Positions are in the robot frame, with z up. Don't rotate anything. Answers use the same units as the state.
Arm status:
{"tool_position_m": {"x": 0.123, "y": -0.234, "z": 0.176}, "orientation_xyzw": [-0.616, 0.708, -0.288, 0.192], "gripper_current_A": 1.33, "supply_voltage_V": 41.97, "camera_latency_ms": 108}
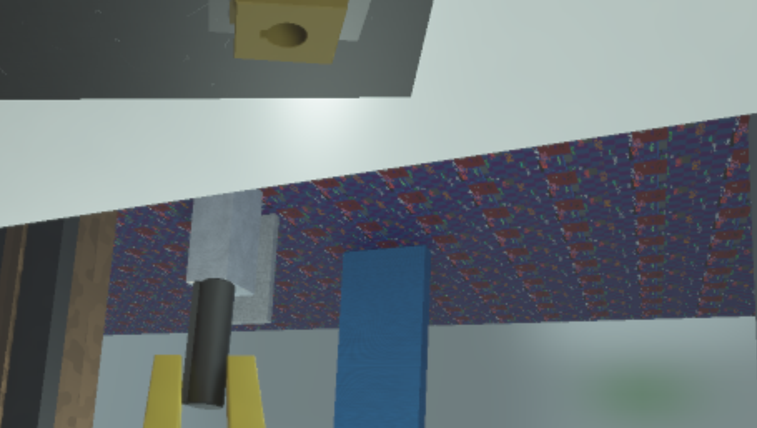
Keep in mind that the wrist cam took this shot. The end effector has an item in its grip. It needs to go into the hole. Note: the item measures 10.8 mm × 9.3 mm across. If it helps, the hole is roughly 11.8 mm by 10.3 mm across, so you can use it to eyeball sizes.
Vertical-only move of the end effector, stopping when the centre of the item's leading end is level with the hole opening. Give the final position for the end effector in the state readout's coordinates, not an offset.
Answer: {"x": 0.123, "y": -0.234, "z": 0.113}
